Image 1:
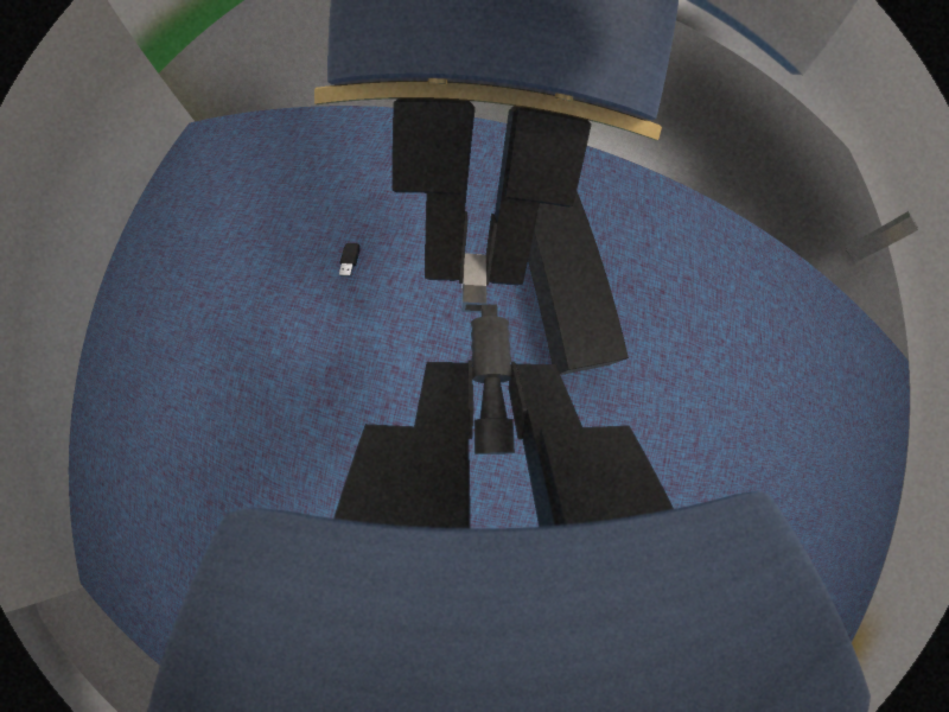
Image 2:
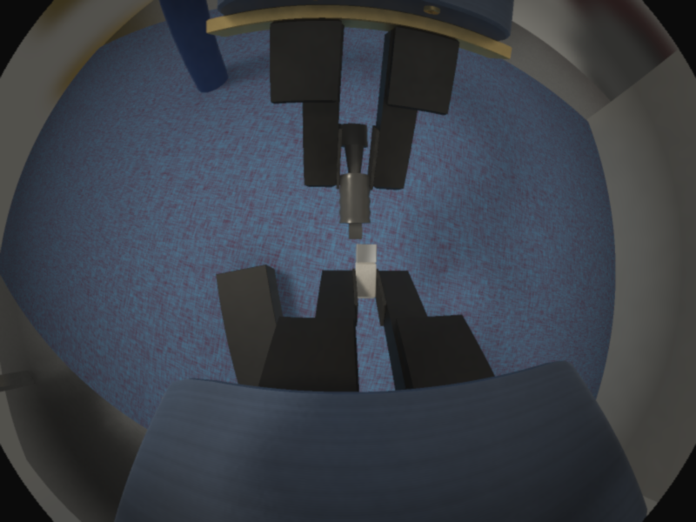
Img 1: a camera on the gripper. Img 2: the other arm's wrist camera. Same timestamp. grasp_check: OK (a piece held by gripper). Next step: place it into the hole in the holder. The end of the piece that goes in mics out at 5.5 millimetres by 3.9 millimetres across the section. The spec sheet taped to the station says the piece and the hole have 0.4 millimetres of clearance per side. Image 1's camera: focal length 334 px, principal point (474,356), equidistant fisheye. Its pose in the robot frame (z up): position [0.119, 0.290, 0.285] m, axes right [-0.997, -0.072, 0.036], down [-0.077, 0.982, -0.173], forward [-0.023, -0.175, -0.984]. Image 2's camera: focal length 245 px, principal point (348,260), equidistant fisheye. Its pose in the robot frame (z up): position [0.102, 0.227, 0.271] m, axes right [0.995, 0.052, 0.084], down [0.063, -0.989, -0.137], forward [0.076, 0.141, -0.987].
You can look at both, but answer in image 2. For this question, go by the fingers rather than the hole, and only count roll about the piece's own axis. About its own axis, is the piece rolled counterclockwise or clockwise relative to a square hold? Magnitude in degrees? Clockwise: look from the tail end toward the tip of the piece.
Hard to tell from this view: probably between 12 degrees clockwise and 25 degrees counterclockwise. I'd look again from closer, or from another side.
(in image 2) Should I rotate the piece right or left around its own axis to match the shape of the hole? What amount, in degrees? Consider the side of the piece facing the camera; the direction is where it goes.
Hard to tell from this view: somewhere between 16 degrees left and 20 degrees right. A closer look or another angle would help.
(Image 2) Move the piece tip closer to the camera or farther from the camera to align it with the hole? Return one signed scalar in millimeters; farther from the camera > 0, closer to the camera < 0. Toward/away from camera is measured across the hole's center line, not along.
5.1
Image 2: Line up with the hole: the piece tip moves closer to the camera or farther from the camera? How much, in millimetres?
5.1 mm farther
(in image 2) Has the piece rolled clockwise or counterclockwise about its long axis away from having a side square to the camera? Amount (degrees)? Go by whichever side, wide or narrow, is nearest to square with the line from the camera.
Unclear from this view: somewhere between 1 degree counterclockwise and 38 degrees counterclockwise. I'd look again from closer, or from another side.
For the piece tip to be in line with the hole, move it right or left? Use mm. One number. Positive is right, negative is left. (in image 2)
4.7
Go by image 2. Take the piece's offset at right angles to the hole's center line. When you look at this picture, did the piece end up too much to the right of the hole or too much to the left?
left
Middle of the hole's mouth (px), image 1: (473,307)
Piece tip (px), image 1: (489,307)
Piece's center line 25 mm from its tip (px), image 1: (491,372)
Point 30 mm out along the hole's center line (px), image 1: (473,384)
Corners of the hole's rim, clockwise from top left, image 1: (465,304), (482,305), (481,311), (465,310)
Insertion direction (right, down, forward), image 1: [0.00, -0.93, 0.38]
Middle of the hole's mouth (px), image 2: (365,244)
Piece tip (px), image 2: (355,239)
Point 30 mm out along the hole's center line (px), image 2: (366,178)
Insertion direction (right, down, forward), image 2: [-0.01, 1.00, 0.07]
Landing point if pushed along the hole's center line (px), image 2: (355,244)
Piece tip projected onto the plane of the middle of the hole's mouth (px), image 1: (488,301)
